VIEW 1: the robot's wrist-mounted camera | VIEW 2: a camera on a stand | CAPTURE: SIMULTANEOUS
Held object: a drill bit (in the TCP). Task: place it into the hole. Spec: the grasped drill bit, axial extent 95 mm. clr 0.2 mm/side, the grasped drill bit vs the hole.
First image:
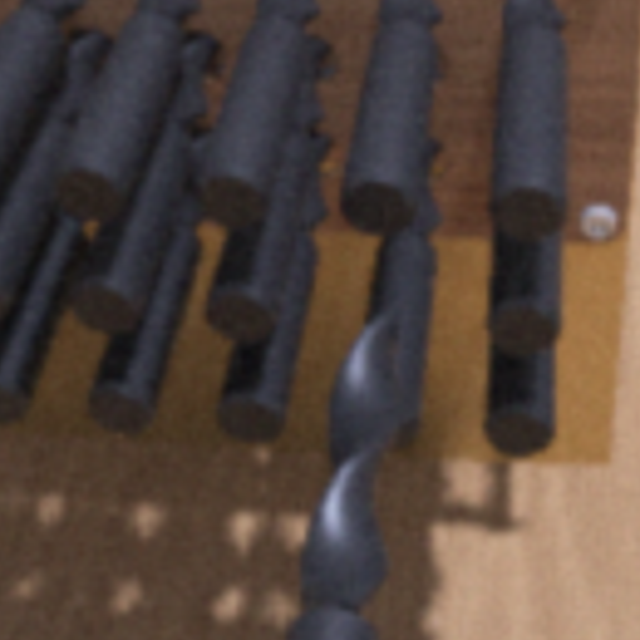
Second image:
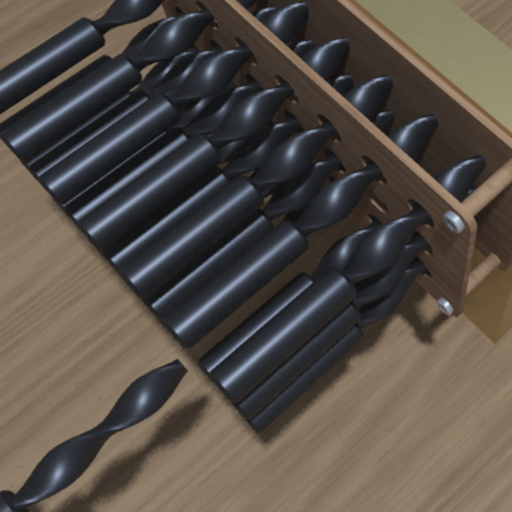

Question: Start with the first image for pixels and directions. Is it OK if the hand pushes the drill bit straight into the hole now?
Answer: Yes. It's lined up and straight, so guide it straight in.
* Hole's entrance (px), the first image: (419, 65)
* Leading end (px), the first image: (379, 339)
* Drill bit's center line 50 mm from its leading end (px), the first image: (337, 616)
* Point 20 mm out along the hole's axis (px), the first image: (410, 126)
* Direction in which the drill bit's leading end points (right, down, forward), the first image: [0.04, -0.50, 0.87]
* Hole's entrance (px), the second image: (376, 200)
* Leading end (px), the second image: (182, 364)
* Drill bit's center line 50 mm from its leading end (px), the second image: (26, 496)
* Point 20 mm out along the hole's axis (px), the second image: (328, 240)
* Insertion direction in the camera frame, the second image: [0.71, -0.62, 0.34]
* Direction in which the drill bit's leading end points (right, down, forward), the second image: [0.71, -0.61, 0.34]
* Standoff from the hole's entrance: 74.5 mm
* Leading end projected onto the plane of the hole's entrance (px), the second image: (376, 200)
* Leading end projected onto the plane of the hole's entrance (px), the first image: (420, 65)
